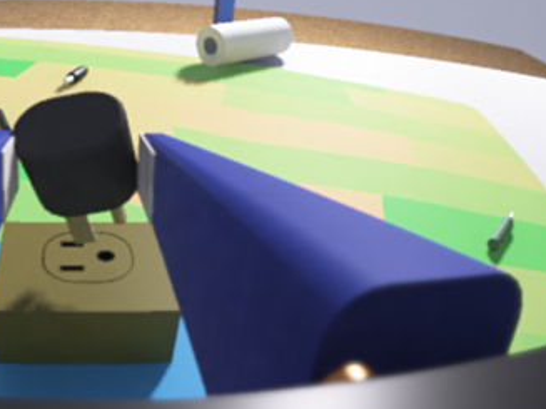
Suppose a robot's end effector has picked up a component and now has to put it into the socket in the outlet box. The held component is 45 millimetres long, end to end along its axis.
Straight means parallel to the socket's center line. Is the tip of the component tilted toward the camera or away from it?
away
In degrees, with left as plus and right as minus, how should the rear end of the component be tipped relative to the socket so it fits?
-13°
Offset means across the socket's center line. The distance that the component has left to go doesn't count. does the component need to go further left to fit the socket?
yes
